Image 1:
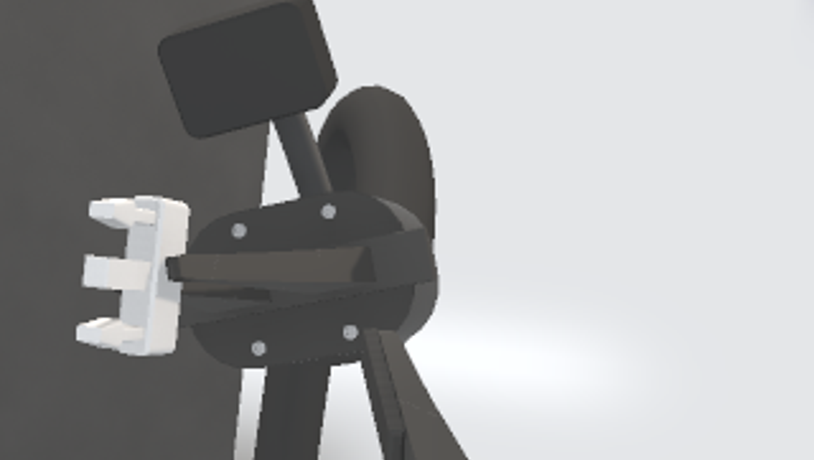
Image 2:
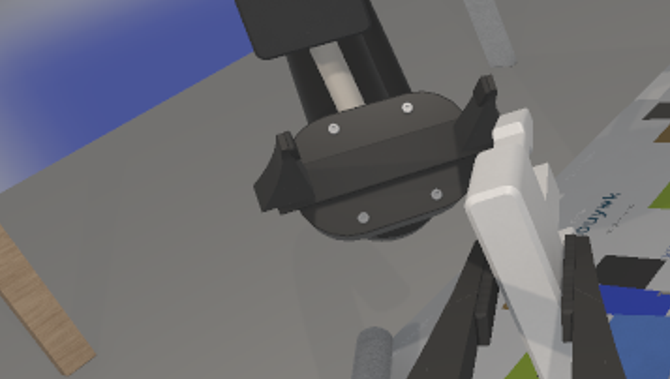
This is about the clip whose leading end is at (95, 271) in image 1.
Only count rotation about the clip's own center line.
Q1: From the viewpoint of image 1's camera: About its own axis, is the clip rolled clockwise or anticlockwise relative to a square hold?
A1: clockwise
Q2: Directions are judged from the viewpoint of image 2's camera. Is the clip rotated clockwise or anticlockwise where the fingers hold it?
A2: anticlockwise
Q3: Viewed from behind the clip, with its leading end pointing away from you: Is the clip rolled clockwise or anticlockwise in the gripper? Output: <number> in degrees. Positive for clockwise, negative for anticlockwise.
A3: -16.1
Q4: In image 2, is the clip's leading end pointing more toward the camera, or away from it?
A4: away
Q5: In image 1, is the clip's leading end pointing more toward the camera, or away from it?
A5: toward
